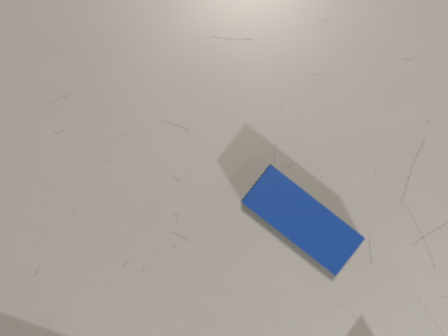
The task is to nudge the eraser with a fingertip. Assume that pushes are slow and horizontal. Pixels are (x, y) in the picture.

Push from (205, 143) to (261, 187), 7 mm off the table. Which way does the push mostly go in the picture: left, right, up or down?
right

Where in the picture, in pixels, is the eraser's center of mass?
(302, 219)

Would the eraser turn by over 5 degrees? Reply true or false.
false
